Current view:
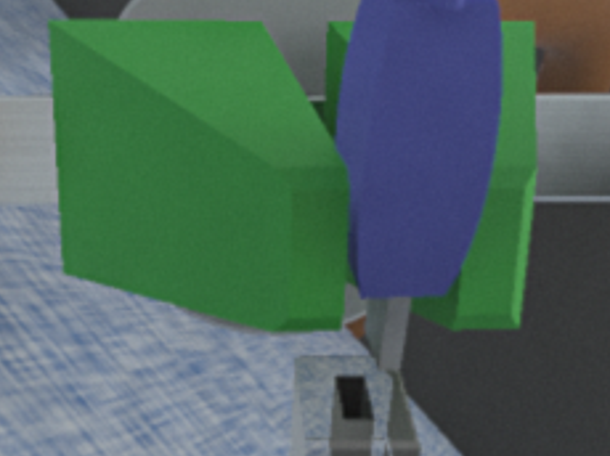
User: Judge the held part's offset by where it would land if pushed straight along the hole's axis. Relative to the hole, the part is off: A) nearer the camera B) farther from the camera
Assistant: B
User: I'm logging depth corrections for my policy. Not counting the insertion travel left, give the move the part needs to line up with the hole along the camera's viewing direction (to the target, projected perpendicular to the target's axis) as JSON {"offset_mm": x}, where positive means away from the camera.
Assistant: {"offset_mm": -2.6}
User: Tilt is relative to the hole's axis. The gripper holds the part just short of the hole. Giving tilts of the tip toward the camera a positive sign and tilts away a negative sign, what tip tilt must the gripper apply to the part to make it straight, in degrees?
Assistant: +5°
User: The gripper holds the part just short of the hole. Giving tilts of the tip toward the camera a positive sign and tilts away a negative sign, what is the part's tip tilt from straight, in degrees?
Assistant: -5°
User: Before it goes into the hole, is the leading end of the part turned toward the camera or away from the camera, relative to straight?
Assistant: away
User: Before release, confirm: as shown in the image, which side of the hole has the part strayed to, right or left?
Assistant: Right
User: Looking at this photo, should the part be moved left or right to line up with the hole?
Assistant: It should be moved left.
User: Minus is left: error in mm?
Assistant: 1.8 mm
